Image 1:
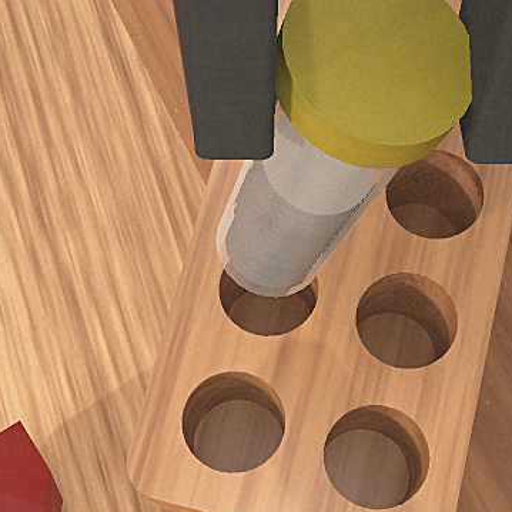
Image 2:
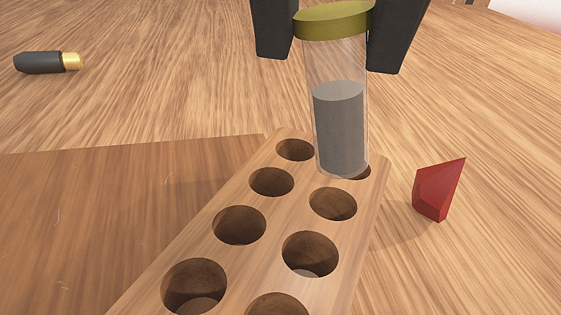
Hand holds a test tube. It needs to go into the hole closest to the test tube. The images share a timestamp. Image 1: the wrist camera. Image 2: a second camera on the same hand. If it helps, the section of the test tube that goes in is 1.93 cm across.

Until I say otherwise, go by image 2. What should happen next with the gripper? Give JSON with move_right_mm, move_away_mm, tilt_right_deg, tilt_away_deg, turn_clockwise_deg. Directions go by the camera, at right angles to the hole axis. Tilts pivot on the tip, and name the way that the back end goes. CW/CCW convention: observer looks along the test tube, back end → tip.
{"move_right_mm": 0.1, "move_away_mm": 0.0, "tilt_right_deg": 14, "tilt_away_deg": 2, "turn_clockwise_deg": 0}
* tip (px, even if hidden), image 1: (268, 247)
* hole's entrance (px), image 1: (268, 288)
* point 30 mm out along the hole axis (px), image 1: (267, 221)
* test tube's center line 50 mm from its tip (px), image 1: (368, 75)
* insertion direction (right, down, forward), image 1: [0.03, 0.24, 0.97]
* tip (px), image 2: (342, 164)
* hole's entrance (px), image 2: (333, 202)
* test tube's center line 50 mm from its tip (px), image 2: (333, 25)
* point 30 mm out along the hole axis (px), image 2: (347, 142)
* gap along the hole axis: 19.8 mm
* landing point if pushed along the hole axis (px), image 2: (332, 202)
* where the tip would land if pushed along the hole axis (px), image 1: (269, 288)
